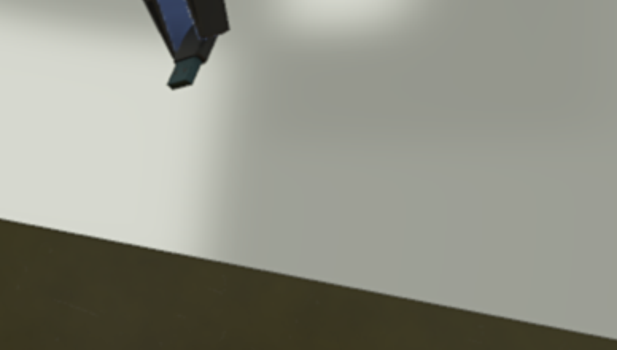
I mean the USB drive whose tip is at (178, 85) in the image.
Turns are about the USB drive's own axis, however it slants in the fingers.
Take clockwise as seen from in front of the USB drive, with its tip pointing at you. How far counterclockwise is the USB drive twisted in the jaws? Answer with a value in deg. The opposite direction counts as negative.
-14
